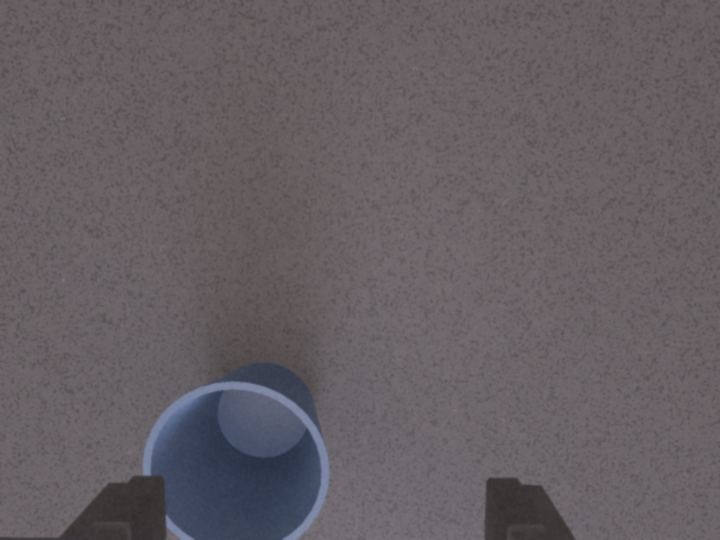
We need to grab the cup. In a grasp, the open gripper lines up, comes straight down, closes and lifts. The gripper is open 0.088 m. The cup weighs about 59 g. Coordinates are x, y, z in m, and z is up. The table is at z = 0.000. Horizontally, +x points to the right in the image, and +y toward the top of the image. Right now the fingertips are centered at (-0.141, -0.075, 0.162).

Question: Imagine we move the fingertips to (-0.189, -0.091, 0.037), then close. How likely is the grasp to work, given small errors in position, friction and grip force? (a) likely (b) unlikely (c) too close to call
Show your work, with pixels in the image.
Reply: Open fingertips: (163, 396) and (334, 397)
Their height above the table: 0.037 m
Way in: clear.
The fingers overlap it by 0.033 m from their tips.
Width at the pads: 0.077 m
Once gripped, the pads press on it about 20° from head-on.
Weight: about 59 g
Center of mass: (253, 435), 0.024 m horizontally from the middle of where it's gripped
The pads can hold that.
Answer: a
